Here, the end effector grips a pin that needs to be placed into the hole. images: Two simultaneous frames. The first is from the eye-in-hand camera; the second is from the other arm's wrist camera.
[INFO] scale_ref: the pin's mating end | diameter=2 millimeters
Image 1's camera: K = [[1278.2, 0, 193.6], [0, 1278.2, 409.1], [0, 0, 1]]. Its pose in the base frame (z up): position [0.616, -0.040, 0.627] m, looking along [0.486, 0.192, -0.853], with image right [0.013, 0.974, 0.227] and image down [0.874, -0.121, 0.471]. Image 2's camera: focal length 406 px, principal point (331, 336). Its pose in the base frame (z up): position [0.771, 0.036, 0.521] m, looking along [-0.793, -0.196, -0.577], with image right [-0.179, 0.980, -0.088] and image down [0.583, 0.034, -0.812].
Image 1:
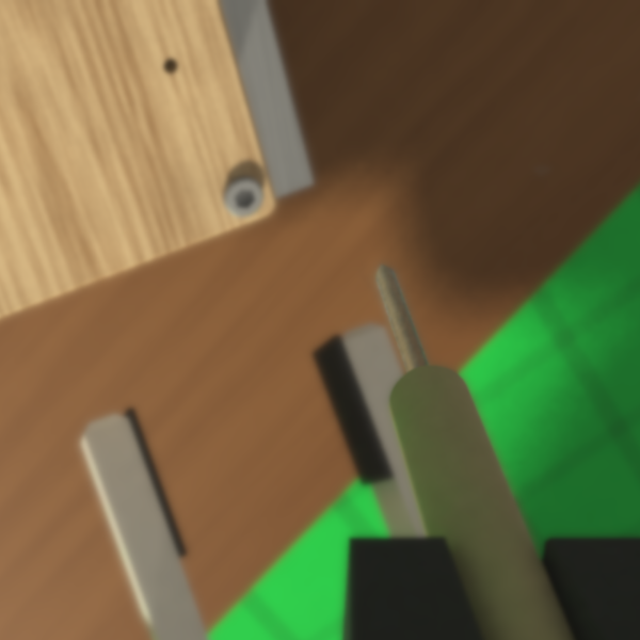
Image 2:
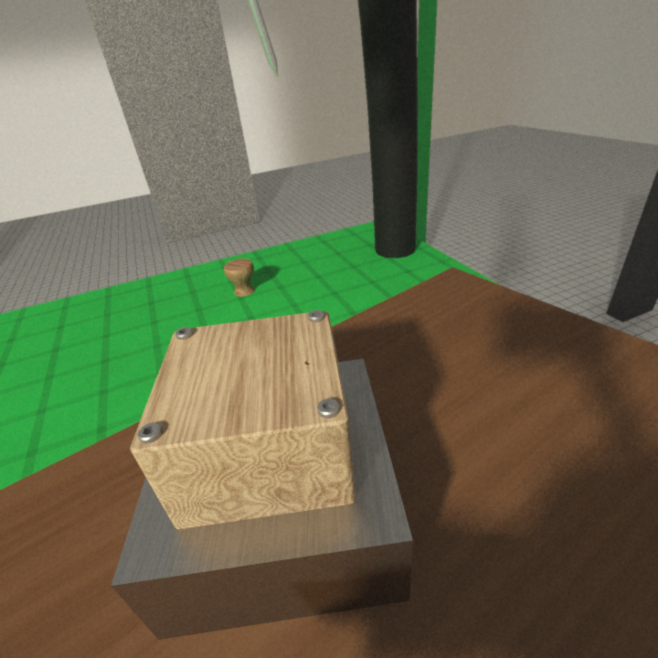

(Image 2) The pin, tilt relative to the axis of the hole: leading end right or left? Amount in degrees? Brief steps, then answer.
Leading end at (277, 77)
10 mm back along its center line: (260, 24)
If it were straight, that would be at (269, 21)
The difference has a component of 9.8 px left
At about 4.68 px/mm, that's 9.8 / 4.68 = 2.1 mm
Its tail end leans asin(2.1 / 10) = 12° that way, so its leading end points right
Final answer: right, 12°
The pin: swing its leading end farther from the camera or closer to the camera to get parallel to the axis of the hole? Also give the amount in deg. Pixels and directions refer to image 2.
farther, 5°
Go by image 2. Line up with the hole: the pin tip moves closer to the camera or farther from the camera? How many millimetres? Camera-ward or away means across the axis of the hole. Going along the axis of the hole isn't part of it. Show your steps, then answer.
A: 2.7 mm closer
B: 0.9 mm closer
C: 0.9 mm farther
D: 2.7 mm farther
Image 2: leading end at (277, 77), hole at (308, 362)
Image 1: leading end at (381, 264), hole at (170, 66)
Let g be the gap along the axis, d the offset away from image 2's camera, and s the offset to the right in image 2
s ≈ 3.2 mm
In image 2 it looks 65.1 mm out along the axis: 0.78 g + 0.62 d - 0.01 s = 65.1
In image 1 it looks 28.0 mm out along the axis: 0.31 g - 0.88 d + 0.35 s = 28.0
Solving: g = 84.2 mm, d = -0.9 mm
Final answer: C
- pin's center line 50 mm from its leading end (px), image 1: (482, 552)
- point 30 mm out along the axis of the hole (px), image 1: (217, 120)
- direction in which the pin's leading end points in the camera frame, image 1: [0.00, -0.47, 0.88]
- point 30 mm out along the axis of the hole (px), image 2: (296, 286)
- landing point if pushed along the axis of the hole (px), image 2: (317, 362)
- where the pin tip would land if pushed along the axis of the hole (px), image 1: (191, 62)
